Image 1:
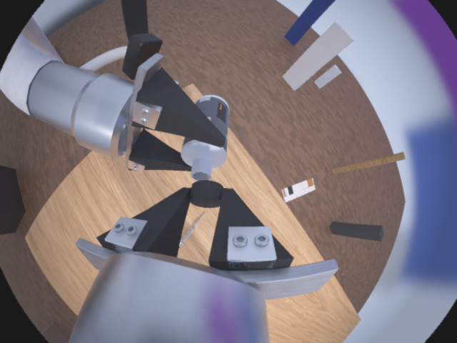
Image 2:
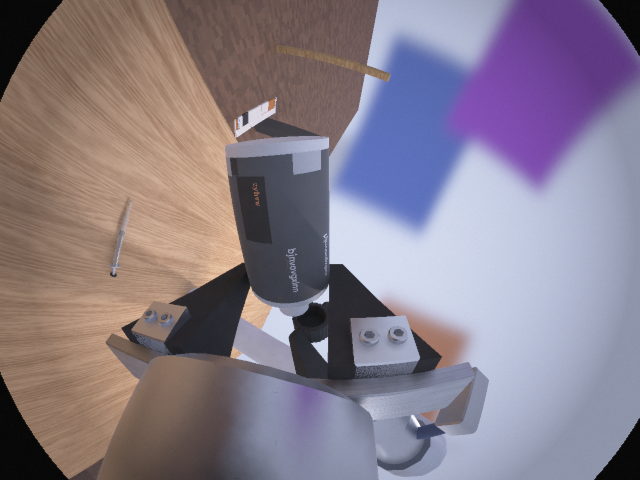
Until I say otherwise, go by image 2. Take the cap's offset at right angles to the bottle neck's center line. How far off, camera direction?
1.3 mm too far from the camera.

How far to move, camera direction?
1.3 mm toward the camera.

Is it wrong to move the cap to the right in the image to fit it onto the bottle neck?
Yes

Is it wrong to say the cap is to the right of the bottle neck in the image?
No

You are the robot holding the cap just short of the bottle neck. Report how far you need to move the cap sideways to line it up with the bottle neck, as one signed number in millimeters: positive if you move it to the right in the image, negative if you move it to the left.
-9.8 mm
